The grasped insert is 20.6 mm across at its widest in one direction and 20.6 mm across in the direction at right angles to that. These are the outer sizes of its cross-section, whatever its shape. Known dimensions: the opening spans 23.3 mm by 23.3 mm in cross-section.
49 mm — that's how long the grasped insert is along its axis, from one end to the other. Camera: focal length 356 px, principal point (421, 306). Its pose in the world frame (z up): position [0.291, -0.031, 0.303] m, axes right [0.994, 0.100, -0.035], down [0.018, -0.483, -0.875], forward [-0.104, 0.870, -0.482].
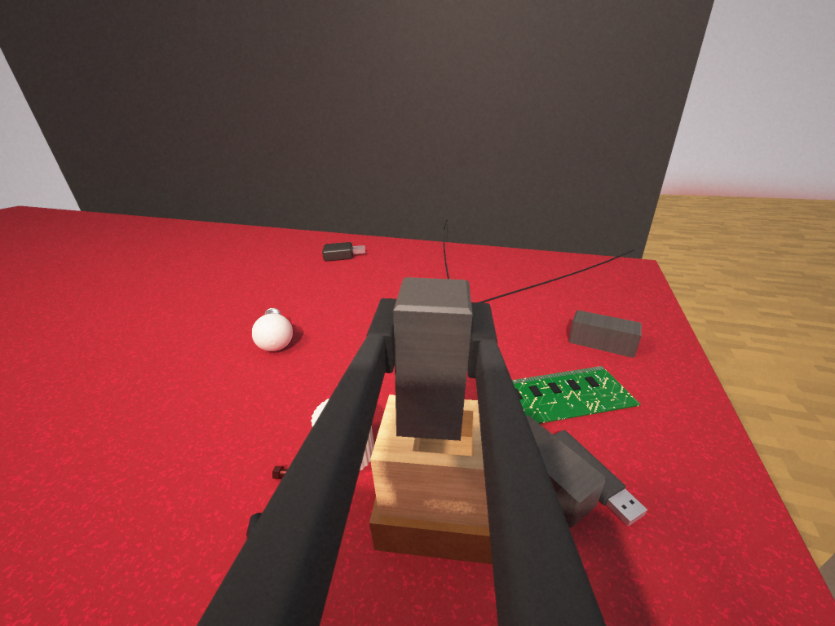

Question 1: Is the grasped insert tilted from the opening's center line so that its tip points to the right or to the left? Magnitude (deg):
Left, 3°
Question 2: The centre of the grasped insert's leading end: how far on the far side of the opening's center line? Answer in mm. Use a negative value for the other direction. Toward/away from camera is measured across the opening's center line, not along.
-14.3
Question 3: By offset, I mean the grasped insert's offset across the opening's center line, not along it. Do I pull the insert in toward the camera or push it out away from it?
Push it out away from the camera, 14.3 mm.
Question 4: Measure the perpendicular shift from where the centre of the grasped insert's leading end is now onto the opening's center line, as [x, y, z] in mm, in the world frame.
[4.4, 14.7, 0.0]
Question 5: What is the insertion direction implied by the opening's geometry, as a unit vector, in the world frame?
[0.00, 0.00, -1.00]
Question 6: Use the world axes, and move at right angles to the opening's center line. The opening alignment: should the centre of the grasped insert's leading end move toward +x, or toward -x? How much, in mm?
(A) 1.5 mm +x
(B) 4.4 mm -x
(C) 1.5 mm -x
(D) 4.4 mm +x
D
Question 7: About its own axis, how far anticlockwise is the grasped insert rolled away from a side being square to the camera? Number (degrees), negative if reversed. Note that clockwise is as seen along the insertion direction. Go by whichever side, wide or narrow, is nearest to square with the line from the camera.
-2
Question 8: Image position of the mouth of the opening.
(444, 429)
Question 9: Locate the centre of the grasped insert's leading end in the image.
(429, 417)
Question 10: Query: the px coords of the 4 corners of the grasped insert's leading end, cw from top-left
(406, 397), (456, 400), (456, 440), (400, 436)
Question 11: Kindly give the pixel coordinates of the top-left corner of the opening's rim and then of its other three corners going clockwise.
(420, 407), (473, 410), (473, 456), (412, 451)
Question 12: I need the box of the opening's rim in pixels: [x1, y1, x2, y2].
[412, 407, 473, 456]
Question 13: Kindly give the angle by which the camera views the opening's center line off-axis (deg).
42°
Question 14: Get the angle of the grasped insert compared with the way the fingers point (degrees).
90°
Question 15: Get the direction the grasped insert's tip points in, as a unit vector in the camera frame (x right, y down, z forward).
[-0.02, 0.88, 0.47]
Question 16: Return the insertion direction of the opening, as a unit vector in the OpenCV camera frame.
[0.03, 0.88, 0.48]
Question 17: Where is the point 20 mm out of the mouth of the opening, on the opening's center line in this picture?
(444, 393)
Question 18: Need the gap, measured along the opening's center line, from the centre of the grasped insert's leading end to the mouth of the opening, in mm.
22.1 mm
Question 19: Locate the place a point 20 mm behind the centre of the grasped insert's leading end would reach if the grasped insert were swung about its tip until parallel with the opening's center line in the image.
(428, 372)
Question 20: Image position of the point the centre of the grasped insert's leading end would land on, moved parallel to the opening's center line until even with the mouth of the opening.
(431, 459)
